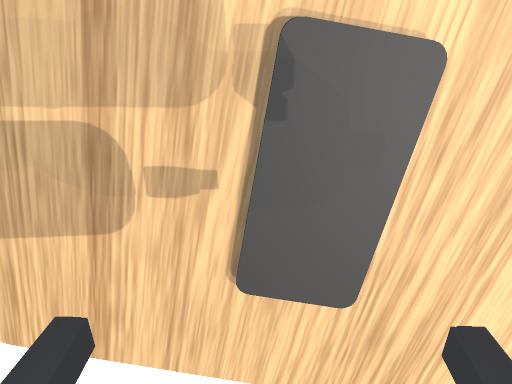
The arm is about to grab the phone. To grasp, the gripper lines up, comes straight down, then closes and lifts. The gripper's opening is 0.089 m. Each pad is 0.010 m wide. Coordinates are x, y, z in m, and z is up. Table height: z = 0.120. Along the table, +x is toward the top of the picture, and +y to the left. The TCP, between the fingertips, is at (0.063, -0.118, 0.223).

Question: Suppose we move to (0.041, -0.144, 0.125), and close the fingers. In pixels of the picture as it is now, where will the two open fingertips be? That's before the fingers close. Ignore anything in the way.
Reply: (231, 216) and (402, 219)

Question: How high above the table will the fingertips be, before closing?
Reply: 0.005 m

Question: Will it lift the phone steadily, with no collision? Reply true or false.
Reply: true
